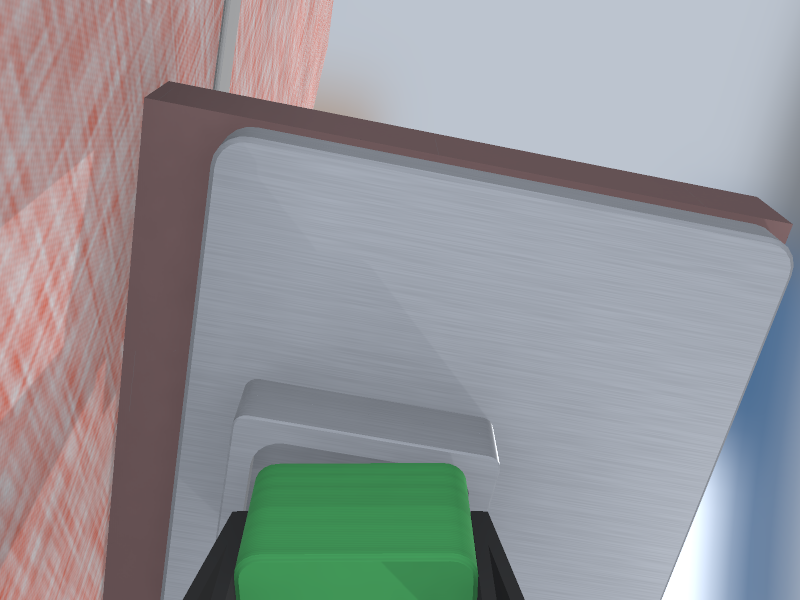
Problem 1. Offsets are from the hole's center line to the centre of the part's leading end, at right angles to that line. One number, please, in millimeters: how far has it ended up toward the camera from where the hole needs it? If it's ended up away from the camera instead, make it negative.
+1.1 mm

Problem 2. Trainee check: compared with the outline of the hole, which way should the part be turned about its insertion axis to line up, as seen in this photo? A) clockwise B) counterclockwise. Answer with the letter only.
A

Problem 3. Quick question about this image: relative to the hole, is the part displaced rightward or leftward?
It's displaced rightward.

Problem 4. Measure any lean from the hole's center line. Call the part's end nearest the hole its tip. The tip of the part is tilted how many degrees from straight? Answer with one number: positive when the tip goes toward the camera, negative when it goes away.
+2°
